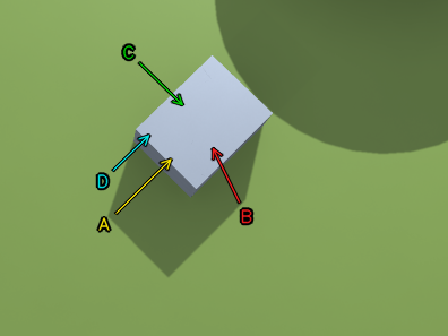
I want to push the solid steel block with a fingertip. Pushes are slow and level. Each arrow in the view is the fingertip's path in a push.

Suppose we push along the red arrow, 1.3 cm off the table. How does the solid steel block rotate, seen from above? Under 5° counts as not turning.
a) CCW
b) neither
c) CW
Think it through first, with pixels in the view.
The push goes from (239, 202) to (213, 149).
In the view, it goes mostly up.
The center of mass is at (201, 127).
The push's line passes through the center of mass.
Pushing up, through the center of mass, slides it with almost no turn.
Answer: b
